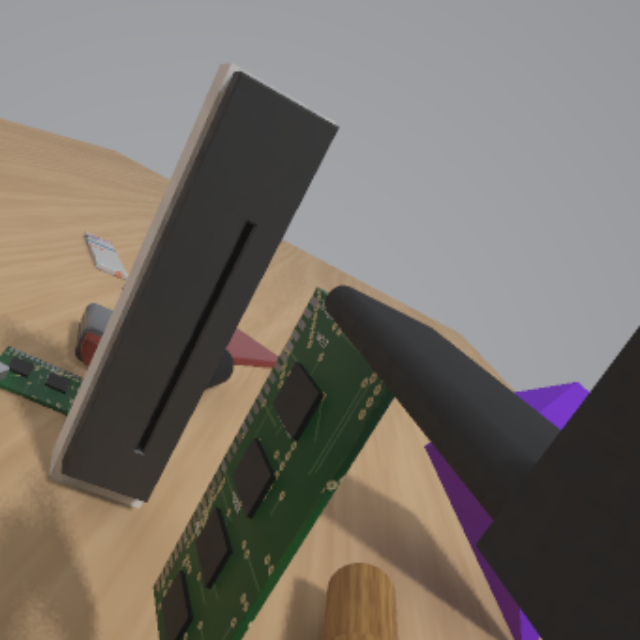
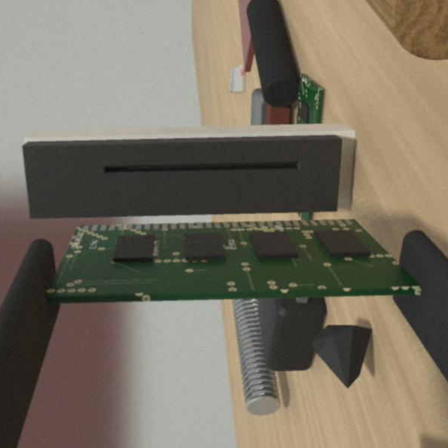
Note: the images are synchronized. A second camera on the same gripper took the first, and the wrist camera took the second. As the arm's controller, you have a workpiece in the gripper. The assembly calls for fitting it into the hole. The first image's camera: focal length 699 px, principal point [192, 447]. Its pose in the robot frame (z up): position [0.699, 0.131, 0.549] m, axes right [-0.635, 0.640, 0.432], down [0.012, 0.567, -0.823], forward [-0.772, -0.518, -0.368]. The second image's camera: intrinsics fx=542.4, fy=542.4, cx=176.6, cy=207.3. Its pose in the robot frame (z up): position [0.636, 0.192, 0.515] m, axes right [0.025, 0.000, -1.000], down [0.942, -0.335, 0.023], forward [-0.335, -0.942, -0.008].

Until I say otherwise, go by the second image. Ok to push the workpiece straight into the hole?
Yes. It's lined up and straight, so guide it straight in.
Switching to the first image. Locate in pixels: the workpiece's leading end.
[231, 451]
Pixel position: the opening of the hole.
[191, 345]
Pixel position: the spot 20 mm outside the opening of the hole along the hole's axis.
[202, 375]
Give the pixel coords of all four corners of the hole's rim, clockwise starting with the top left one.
[245, 225], [252, 229], [143, 450], [137, 447]
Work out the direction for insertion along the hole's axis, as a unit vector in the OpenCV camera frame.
[-0.13, -0.46, 0.88]
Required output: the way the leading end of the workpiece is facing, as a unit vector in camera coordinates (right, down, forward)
[-0.12, -0.46, 0.88]
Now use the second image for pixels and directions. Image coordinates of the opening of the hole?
[201, 168]
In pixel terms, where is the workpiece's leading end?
[216, 225]
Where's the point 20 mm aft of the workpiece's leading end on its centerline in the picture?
[224, 259]
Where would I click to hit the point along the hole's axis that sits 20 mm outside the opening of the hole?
[205, 183]
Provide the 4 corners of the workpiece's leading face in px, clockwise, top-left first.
[82, 225], [349, 218], [348, 225], [83, 231]
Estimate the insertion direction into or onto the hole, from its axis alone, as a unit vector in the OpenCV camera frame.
[-0.01, -0.30, 0.95]
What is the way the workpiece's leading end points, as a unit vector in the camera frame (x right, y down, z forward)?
[-0.02, -0.31, 0.95]
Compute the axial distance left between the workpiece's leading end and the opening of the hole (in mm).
57.1
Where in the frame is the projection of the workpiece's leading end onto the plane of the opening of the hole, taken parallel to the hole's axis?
[201, 167]
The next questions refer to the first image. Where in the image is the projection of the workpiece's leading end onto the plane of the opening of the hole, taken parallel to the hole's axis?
[191, 345]
